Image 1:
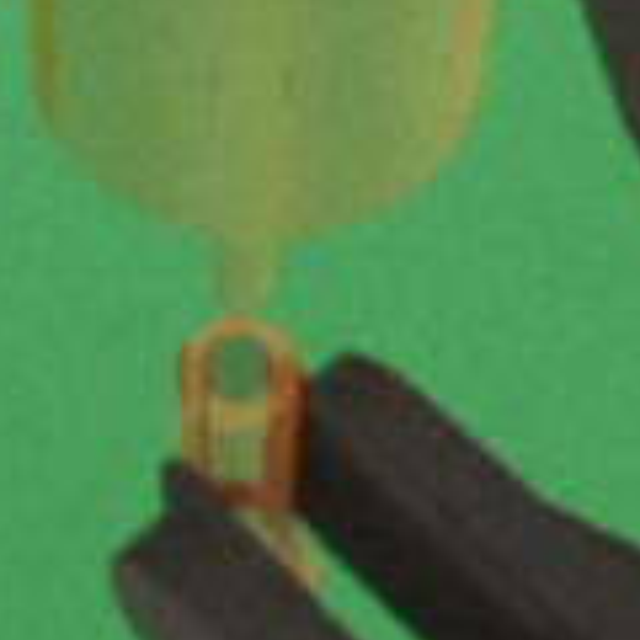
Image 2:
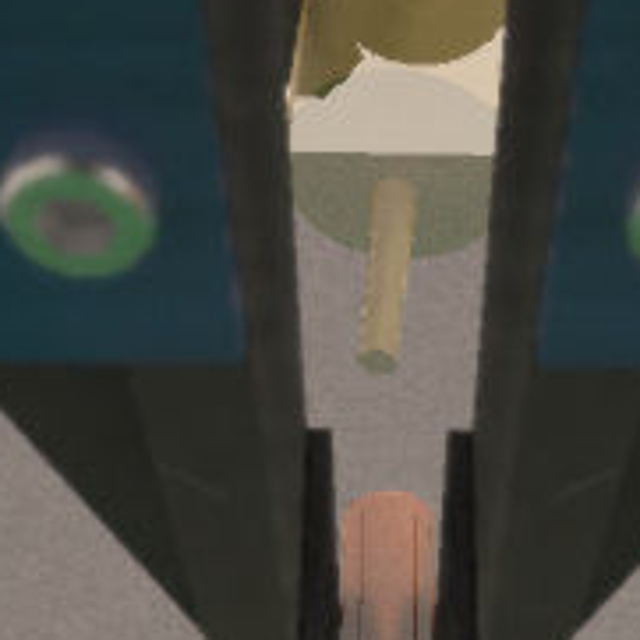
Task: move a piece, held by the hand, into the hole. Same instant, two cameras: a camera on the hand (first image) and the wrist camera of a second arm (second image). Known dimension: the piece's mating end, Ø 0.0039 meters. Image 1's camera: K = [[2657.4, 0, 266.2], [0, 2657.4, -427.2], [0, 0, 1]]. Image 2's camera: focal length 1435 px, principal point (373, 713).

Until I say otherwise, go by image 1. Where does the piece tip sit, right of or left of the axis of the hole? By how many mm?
right, 0.1 mm
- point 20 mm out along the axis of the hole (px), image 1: (237, 201)
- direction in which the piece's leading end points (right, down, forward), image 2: [-0.09, 0.89, -0.45]
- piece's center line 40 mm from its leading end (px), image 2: (412, 35)
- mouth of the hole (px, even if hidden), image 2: (388, 513)
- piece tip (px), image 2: (377, 362)
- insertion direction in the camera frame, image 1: [-0.01, 0.66, 0.75]
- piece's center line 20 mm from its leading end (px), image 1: (251, 66)
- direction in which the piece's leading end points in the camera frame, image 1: [-0.04, 0.71, 0.70]
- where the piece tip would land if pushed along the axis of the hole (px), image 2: (375, 504)
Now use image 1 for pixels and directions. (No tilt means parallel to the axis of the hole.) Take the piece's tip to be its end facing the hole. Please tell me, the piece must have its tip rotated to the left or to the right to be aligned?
To the right.
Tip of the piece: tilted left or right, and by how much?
Left by 1.6°
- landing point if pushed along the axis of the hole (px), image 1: (237, 394)
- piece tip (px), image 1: (238, 285)
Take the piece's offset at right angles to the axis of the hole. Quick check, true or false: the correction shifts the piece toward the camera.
False
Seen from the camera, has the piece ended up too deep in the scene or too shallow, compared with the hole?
Too shallow
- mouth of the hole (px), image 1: (236, 367)
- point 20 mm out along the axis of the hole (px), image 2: (390, 313)
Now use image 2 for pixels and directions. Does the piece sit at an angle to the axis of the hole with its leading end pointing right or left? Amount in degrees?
left, 4.2°
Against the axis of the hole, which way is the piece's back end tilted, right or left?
right
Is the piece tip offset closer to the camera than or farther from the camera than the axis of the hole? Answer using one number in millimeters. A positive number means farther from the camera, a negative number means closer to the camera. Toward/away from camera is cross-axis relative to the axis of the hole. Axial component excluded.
-1.2
